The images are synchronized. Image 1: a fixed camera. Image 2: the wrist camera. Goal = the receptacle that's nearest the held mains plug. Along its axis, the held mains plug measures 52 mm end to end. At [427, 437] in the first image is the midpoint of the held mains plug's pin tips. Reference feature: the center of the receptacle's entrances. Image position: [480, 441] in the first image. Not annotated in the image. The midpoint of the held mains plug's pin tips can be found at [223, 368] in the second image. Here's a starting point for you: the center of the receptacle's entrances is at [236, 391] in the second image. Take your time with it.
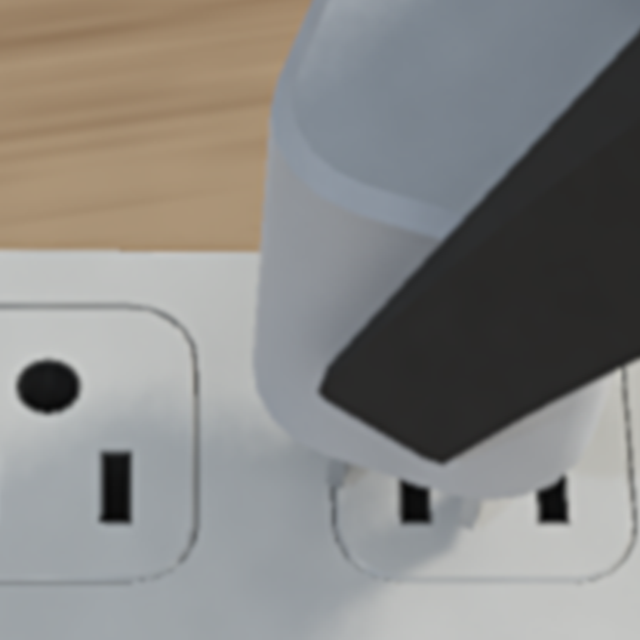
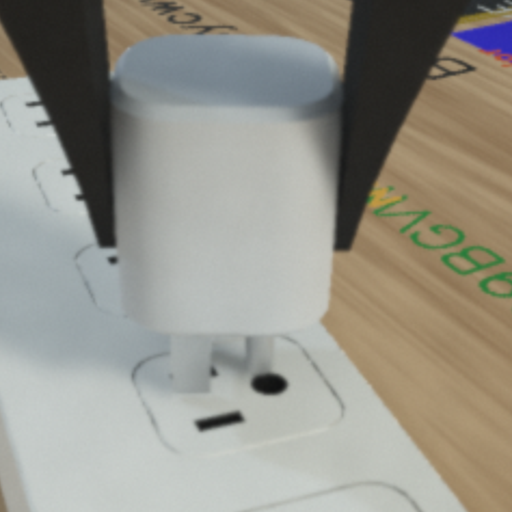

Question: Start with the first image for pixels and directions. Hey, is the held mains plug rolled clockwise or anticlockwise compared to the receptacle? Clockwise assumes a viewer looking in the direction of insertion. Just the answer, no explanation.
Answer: Clockwise
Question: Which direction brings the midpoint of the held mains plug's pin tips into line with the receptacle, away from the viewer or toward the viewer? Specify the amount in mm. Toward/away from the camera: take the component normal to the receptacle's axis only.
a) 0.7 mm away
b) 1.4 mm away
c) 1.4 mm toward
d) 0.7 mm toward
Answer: b
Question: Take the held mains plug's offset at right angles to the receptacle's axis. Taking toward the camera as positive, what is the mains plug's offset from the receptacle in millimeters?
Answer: 1.4 mm
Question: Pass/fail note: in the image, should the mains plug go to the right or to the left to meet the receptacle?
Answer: To the right
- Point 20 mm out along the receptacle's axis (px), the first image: [506, 314]
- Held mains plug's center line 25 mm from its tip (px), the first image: [456, 274]
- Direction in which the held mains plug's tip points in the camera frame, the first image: [0.00, 0.39, 0.92]
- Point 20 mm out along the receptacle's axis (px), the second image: [238, 287]
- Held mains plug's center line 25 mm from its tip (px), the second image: [224, 237]
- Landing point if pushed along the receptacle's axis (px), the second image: [223, 373]
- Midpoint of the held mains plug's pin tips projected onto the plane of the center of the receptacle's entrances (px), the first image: [425, 444]
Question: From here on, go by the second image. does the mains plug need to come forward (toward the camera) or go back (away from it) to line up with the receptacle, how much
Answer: forward, 4.6 mm
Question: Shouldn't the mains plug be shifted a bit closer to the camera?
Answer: Yes
